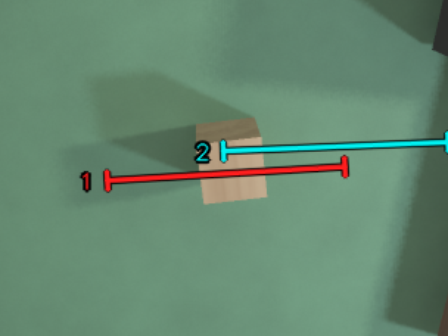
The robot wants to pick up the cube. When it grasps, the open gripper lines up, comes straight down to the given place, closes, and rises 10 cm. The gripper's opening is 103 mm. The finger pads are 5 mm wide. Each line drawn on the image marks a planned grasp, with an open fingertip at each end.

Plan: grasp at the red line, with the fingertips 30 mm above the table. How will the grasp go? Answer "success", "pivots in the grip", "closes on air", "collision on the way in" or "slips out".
closes on air
